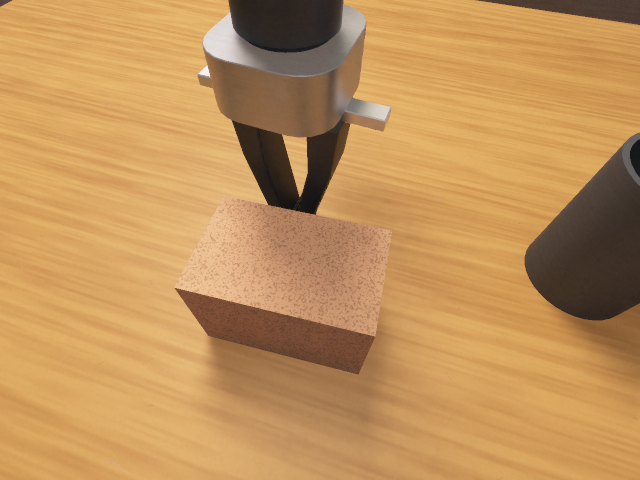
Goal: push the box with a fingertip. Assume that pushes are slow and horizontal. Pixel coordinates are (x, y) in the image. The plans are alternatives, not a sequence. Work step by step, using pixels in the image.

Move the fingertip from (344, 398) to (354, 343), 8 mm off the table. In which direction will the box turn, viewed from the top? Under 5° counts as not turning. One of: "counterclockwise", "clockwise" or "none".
Center of mass: (292, 287)
Looking along the push, its line passes 41 mm right of the center of mass.
Pushing on the right turns it counterclockwise.
Answer: counterclockwise

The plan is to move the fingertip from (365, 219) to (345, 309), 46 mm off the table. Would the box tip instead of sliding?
Center of mass: (292, 287)
The push is 46 mm up, and the edge of the base is 34 mm past the center of mass.
Tipping takes table friction over about 0.7, and most tables have less.
Answer: No.
